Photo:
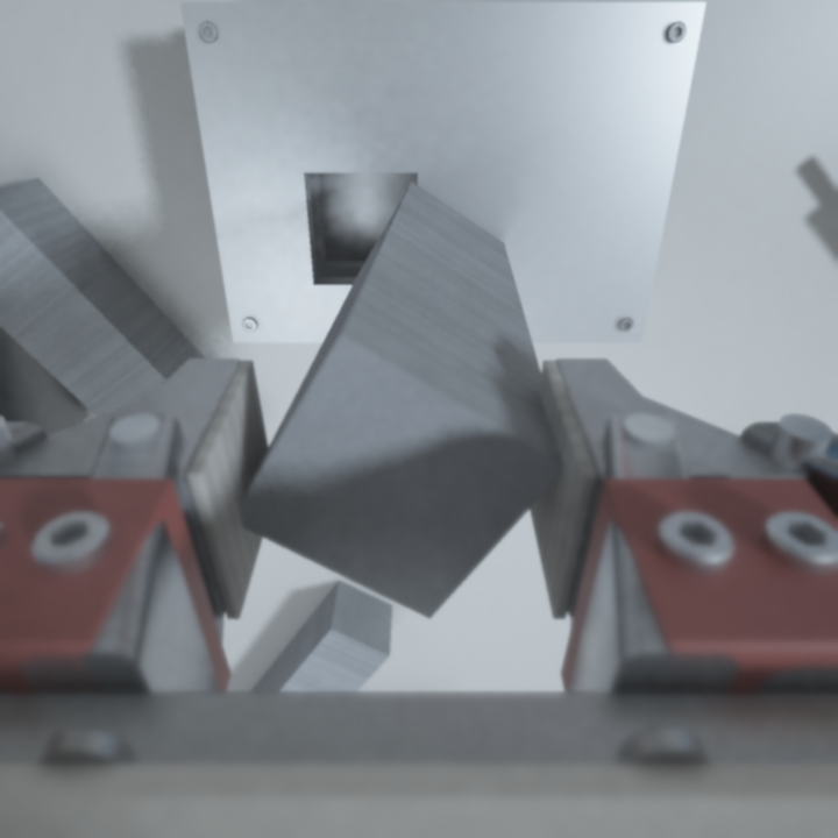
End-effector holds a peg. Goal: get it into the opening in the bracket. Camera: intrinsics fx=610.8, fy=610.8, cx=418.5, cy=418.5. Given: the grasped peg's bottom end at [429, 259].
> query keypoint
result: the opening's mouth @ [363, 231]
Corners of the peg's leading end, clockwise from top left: [411, 181], [504, 243], [445, 329], [357, 275]
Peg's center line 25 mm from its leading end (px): [424, 288]
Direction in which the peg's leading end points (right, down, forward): [0.06, -0.48, 0.87]
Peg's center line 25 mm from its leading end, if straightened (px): [430, 288]
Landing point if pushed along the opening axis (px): [429, 258]
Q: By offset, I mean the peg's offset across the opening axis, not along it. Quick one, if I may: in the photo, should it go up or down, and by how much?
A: Up, 6.9 mm
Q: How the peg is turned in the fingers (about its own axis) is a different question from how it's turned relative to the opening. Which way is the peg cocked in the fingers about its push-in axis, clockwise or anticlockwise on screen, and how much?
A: clockwise, 32°
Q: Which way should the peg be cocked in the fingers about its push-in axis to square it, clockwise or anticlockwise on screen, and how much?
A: anticlockwise, 32°
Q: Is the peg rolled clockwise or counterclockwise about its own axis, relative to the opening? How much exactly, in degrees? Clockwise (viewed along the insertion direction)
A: 32° clockwise
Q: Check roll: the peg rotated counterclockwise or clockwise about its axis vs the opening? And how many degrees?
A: 32° clockwise
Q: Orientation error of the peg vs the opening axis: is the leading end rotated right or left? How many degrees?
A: 3° right
